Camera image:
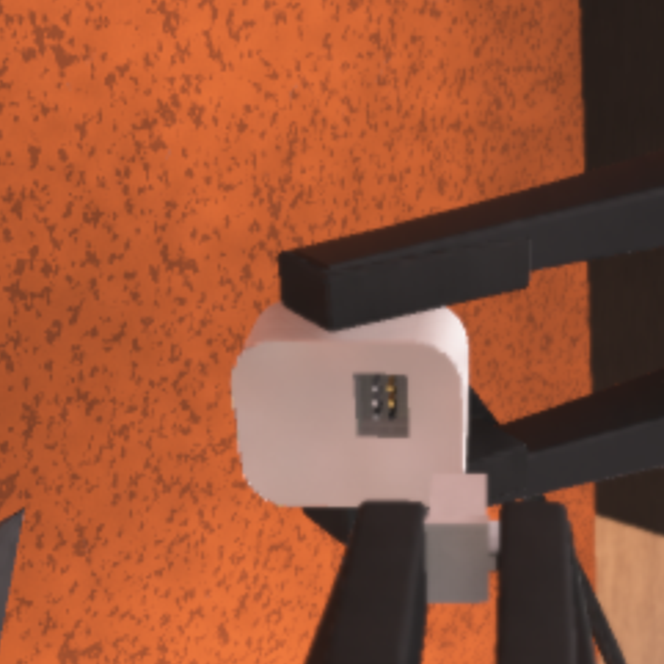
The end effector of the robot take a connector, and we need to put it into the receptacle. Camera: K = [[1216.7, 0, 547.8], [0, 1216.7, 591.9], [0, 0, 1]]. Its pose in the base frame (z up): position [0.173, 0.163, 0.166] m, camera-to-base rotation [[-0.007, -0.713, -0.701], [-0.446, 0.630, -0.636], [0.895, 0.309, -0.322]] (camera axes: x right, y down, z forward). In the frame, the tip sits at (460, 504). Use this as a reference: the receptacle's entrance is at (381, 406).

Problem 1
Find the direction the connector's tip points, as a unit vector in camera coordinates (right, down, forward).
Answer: [-0.05, -0.47, 0.88]

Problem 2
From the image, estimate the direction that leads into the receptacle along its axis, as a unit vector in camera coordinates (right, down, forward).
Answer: [-0.03, -0.52, 0.85]

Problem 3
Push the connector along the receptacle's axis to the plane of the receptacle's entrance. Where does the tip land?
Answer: (463, 462)

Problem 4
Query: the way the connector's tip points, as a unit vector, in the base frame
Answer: [-0.28, -0.84, -0.47]

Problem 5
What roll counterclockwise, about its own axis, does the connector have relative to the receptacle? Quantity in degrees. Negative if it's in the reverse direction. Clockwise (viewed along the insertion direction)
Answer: 0

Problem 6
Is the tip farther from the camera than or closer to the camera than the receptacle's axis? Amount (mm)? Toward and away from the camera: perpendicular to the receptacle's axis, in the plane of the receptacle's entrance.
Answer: Farther, 6.0 mm

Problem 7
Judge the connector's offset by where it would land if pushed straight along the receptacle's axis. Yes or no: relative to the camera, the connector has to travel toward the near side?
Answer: Yes

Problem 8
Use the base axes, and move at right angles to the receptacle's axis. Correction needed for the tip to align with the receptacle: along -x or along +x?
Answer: +x

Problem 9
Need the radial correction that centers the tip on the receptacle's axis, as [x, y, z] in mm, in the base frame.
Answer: [8.0, 3.1, -9.7]

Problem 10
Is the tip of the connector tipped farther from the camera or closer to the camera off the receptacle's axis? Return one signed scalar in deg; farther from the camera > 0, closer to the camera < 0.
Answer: 4

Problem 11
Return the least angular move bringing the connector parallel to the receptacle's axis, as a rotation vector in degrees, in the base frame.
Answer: [-1, -1, 3]

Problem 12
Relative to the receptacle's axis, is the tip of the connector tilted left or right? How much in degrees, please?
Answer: 0°
